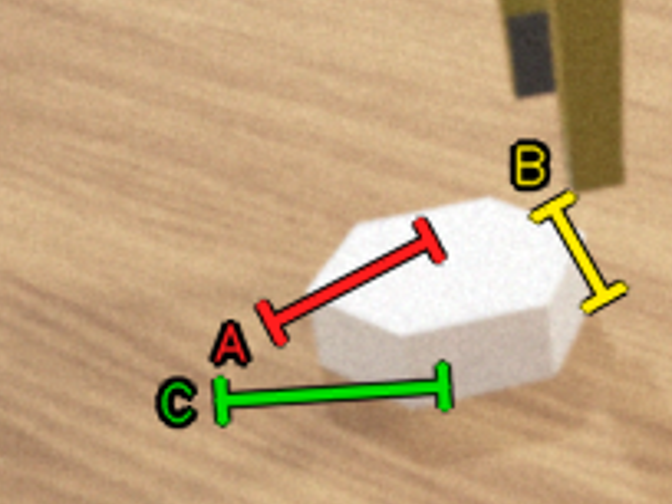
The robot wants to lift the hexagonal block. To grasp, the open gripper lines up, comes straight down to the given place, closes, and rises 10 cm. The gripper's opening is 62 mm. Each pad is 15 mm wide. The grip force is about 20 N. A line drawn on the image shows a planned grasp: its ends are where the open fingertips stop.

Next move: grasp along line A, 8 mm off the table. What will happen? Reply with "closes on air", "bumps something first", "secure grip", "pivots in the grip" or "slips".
slips
